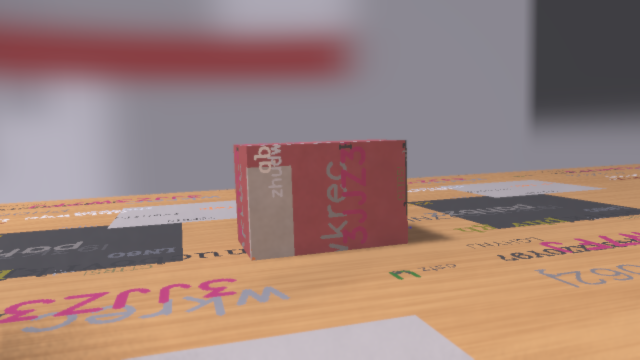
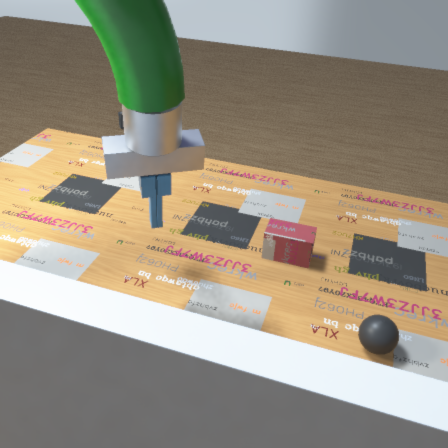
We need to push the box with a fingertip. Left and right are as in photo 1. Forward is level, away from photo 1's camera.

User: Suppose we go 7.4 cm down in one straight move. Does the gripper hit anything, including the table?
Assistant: No.
